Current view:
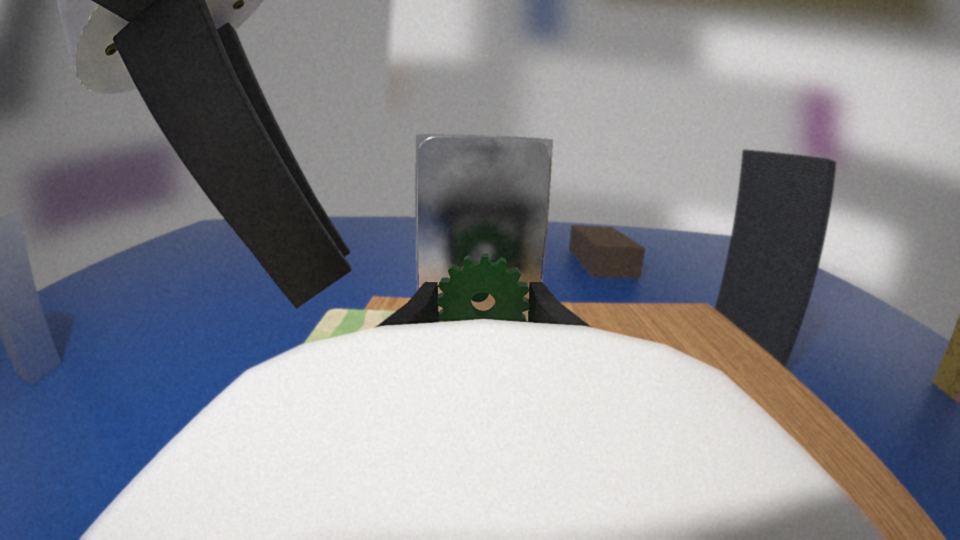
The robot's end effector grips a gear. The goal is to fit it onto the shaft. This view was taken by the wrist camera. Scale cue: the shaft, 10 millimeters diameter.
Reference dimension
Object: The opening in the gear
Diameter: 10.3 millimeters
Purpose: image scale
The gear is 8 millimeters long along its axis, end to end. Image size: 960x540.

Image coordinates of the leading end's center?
[483, 298]
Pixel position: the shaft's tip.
[478, 291]
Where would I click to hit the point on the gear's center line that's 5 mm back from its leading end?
[482, 302]
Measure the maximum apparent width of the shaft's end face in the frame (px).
23 px
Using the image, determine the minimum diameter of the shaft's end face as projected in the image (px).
21 px
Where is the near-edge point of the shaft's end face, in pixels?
[478, 281]
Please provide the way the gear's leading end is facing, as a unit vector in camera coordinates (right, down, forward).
[0.02, -0.23, 0.97]
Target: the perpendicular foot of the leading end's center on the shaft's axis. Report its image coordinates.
[477, 298]
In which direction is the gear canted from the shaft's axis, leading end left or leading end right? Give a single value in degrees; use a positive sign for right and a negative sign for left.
1
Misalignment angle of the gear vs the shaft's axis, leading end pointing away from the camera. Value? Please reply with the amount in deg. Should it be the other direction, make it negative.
6
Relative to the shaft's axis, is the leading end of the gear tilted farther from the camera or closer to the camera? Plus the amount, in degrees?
farther, 6°
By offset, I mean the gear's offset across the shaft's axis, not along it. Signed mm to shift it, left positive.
2.4 mm
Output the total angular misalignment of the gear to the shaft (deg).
6°
